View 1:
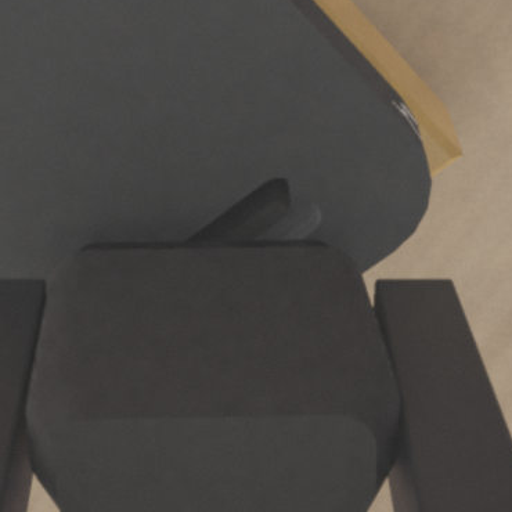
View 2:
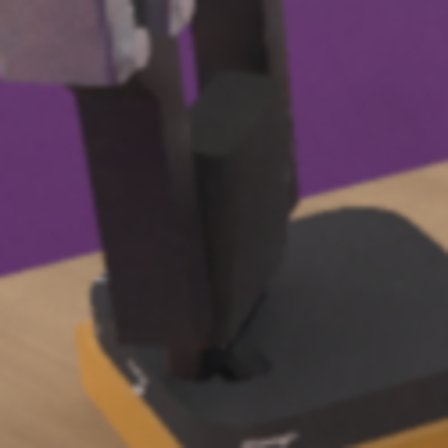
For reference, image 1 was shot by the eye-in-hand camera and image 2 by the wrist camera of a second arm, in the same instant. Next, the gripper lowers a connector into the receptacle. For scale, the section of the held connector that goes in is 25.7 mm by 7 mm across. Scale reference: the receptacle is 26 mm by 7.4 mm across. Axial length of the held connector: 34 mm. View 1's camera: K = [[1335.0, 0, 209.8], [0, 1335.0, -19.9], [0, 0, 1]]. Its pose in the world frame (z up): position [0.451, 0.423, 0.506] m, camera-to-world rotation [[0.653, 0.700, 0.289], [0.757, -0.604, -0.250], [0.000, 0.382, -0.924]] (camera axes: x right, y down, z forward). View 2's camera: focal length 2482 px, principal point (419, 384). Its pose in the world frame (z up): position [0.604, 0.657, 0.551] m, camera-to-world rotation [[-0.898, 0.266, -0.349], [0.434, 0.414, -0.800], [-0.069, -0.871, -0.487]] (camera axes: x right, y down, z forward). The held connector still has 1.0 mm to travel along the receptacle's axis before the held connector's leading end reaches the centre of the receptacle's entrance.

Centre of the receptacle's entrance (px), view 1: (205, 267)
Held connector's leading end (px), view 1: (204, 272)
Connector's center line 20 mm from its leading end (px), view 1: (211, 377)
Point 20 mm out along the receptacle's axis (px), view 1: (205, 402)
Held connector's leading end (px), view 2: (216, 332)
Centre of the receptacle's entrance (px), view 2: (216, 339)
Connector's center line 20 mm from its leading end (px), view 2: (221, 204)
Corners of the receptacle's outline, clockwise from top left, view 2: (157, 309), (206, 295), (278, 371), (226, 385)
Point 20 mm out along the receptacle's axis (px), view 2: (200, 207)
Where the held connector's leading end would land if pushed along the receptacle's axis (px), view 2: (217, 338)
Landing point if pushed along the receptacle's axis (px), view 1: (204, 267)

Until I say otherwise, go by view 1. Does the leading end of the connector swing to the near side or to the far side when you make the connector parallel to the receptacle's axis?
Near side

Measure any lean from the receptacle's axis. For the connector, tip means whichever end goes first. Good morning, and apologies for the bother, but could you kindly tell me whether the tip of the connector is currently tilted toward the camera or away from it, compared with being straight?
Away

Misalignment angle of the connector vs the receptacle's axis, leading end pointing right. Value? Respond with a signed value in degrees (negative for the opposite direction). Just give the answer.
-2

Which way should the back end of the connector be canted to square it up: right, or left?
It should be canted left.

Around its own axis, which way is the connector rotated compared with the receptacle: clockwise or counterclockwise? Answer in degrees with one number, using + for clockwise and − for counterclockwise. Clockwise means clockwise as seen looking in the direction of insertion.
+41

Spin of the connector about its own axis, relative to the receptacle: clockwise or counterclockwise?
Clockwise

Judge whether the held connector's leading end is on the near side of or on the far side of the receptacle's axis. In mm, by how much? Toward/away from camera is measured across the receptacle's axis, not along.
0.0 mm

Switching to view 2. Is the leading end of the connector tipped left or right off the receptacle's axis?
Left

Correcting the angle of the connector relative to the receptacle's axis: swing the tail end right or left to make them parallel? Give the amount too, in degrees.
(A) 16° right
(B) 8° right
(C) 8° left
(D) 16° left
C
